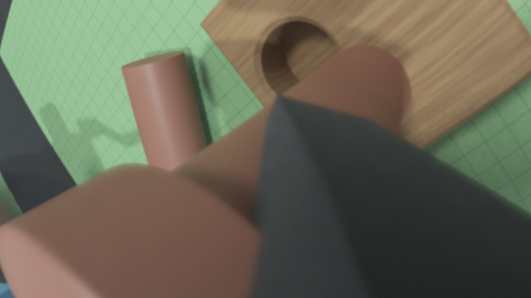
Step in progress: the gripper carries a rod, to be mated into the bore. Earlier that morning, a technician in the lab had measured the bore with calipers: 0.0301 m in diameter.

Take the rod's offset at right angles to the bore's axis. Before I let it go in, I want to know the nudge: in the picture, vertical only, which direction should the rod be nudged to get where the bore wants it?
Up

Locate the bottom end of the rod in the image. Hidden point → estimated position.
(365, 91)

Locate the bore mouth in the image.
(297, 66)

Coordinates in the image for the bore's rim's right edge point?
(339, 75)

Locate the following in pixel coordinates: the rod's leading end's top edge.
(371, 45)

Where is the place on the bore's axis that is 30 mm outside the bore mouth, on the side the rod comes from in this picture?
(252, 95)

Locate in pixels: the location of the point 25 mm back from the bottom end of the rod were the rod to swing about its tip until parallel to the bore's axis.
(341, 121)

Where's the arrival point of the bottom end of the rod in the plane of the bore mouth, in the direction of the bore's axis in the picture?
(365, 90)

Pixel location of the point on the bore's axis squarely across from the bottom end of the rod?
(297, 66)
